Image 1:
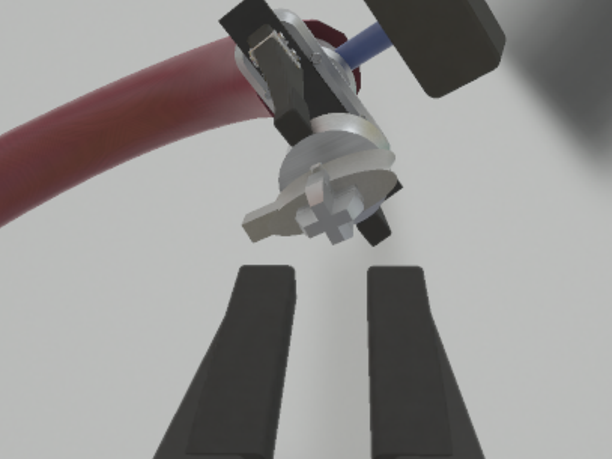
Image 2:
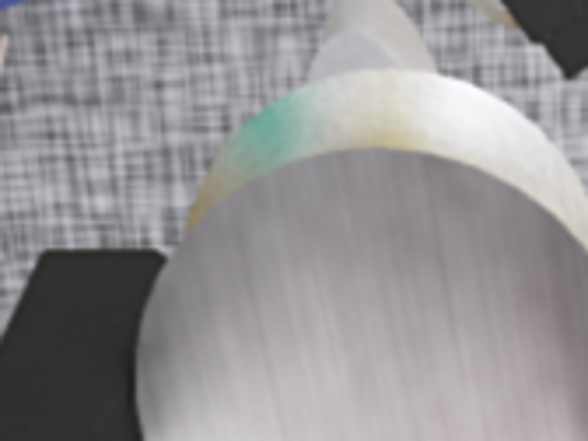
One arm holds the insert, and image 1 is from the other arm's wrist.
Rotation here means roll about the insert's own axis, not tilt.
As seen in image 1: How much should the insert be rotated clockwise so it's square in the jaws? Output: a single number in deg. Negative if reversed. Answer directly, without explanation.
-9.8
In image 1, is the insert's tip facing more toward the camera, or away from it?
Toward
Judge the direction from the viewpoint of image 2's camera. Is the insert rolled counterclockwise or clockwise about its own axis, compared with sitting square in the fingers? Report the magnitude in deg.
Counterclockwise, 9.8°
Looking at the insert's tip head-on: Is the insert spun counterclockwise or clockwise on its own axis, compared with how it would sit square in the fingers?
Clockwise
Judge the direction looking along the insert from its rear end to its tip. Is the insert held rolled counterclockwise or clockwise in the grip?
Counterclockwise
